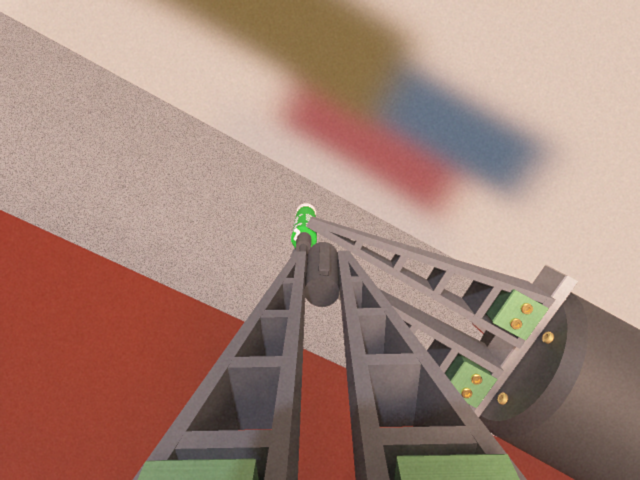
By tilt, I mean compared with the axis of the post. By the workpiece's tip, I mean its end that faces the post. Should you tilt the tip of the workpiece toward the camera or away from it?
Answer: away
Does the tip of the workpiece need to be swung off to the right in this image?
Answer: No.
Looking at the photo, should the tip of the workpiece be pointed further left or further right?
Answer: It should be pointed further left.
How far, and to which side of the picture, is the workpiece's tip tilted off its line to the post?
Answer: 2.3° to the right
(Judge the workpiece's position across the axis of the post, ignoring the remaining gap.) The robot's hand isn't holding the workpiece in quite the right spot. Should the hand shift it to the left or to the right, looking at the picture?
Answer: It should shift it to the left.
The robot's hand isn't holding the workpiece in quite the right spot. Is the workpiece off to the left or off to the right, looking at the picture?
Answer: It's off to the right.
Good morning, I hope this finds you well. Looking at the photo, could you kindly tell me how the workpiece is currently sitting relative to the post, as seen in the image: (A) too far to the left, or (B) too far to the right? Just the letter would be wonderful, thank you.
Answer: B
